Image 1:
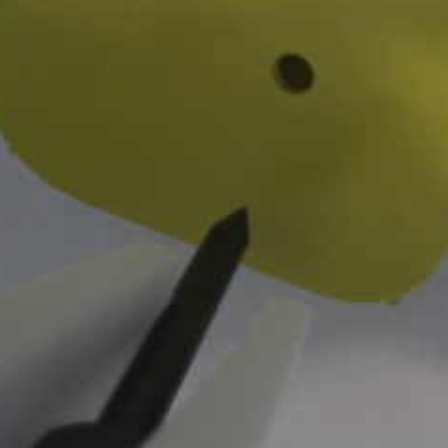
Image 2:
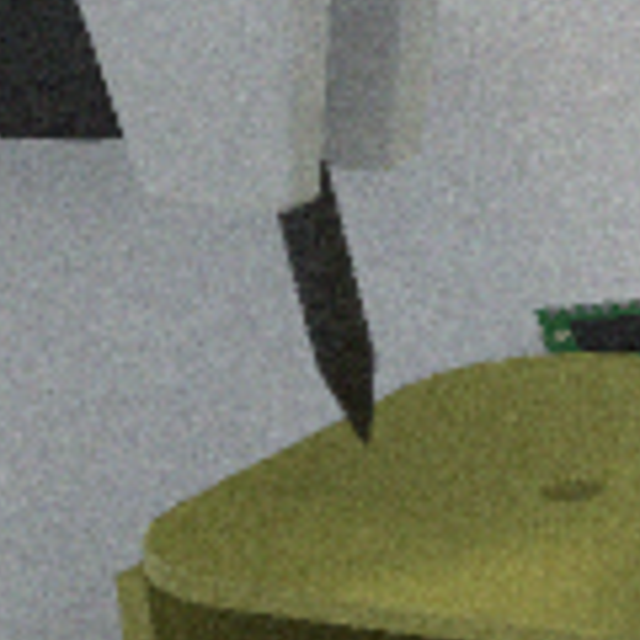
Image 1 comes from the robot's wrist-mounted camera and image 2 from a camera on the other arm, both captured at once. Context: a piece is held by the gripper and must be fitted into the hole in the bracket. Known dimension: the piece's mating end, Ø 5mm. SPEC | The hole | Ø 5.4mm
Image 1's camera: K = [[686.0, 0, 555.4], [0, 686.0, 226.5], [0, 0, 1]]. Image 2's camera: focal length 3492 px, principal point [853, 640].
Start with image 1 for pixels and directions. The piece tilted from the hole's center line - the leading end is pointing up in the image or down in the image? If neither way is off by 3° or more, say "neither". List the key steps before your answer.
Leading end at [244, 208]
30 mm back along its center line: [166, 354]
If it were straight, that would be at [116, 326]
The difference has a component of 31.5 px down in the image
At about 8.91 px/mm, that's 31.5 / 8.91 = 3.5 mm
Its tail end leans asin(3.5 / 30) = 7° that way, so its leading end points up in the image
So: up
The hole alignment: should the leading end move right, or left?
right
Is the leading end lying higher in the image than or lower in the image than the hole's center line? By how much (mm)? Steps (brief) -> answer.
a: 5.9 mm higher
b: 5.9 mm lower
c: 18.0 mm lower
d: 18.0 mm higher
Leading end at [244, 208], hole at [293, 74]
Gap along the axis ≈ 2.2 mm
Pushed straight in, it lands at [251, 202]
Its miss has a component of 130.5 px down in the image
Scale that way ≈ 7.25 px/mm
Offset = 130.5 / 7.25 = 18.0 mm
So: c
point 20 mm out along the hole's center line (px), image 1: [224, 113]
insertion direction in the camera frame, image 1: [0.00, -0.41, 0.91]
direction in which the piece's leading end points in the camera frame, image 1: [-0.13, -0.51, 0.85]
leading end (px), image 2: [366, 442]
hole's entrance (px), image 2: [572, 491]
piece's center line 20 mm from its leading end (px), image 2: [310, 223]
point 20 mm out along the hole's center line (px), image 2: [554, 254]
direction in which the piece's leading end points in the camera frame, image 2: [0.16, 0.87, 0.47]
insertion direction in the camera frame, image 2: [0.04, 0.93, 0.36]
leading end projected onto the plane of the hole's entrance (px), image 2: [369, 467]
